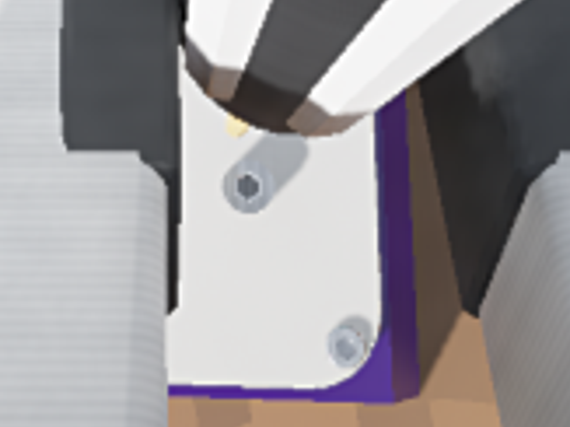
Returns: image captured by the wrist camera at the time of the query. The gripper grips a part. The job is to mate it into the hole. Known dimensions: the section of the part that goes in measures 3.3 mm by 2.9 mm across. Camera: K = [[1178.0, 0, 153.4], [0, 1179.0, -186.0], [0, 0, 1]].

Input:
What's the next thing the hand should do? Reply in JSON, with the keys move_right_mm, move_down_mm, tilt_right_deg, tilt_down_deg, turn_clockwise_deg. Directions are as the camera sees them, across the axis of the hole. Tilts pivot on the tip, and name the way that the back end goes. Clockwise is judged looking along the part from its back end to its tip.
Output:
{"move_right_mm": 2.9, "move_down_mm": 6.3, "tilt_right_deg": 0, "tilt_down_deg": -1, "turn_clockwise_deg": 2}
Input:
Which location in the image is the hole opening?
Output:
(248,186)
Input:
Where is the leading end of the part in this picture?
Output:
(236,126)
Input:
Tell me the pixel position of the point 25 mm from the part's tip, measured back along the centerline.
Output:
(248,102)
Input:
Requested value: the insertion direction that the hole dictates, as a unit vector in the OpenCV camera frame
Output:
[0.00, 0.37, 0.93]
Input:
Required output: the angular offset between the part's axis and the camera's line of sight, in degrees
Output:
7
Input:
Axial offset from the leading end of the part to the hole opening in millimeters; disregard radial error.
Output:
Unclear from nearly end-on: probably 8 to 27 mm. A look from the side would settle it.
